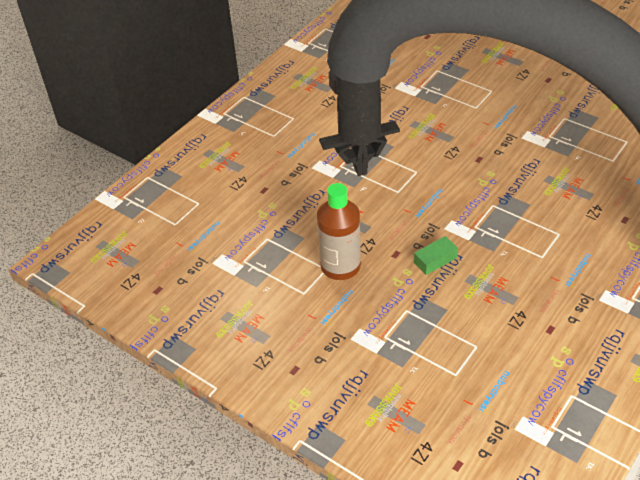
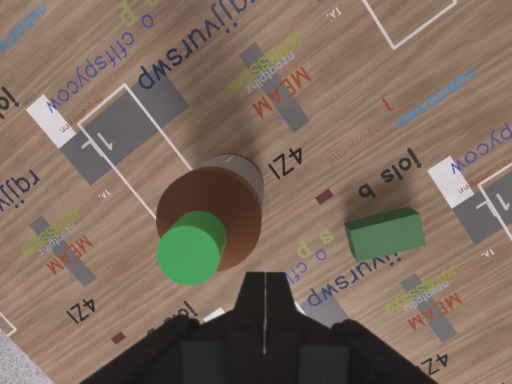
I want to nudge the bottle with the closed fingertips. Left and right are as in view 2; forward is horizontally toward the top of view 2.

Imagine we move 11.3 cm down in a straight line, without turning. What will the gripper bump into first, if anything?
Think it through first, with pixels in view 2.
Path of the gripper's tip: (265, 298) to (266, 211)
Height above the table: 19.0 cm to 7.7 cm
After 5.2 cm, a finger hits the bottle at (219, 255).
Answer: The bottle
